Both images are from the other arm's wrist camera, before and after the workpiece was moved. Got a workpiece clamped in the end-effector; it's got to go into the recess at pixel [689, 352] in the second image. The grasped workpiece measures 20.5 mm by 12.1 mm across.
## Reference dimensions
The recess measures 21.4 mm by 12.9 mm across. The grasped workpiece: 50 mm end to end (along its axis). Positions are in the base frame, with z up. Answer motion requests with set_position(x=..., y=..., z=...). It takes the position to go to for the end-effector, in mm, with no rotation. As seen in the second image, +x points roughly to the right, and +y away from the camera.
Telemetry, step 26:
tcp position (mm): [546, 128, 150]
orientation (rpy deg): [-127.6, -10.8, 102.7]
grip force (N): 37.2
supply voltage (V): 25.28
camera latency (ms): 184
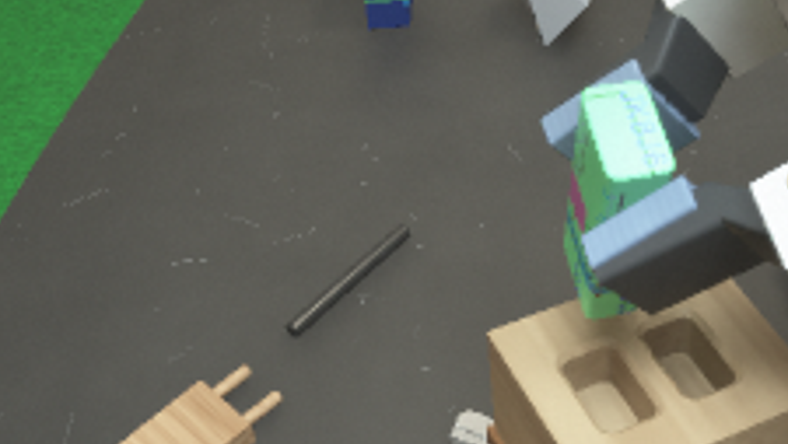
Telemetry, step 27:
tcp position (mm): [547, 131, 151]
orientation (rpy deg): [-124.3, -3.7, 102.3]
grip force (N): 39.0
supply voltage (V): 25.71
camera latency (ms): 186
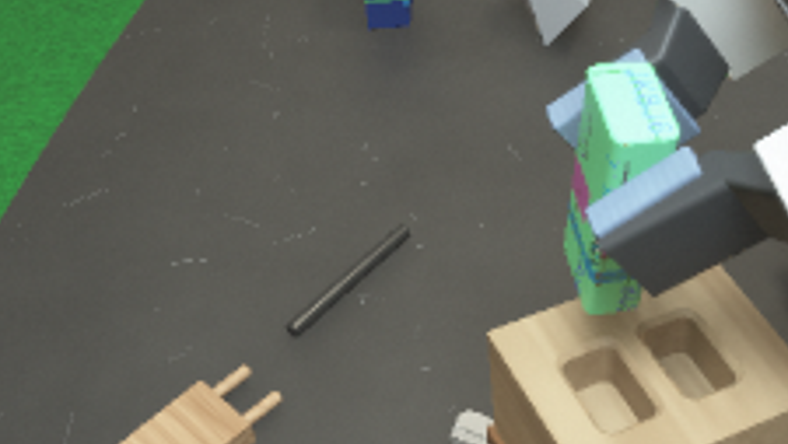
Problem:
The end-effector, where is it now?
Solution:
[547, 131, 151]
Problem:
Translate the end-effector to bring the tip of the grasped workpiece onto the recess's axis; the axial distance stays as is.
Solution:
set_position(x=565, y=120, z=151)
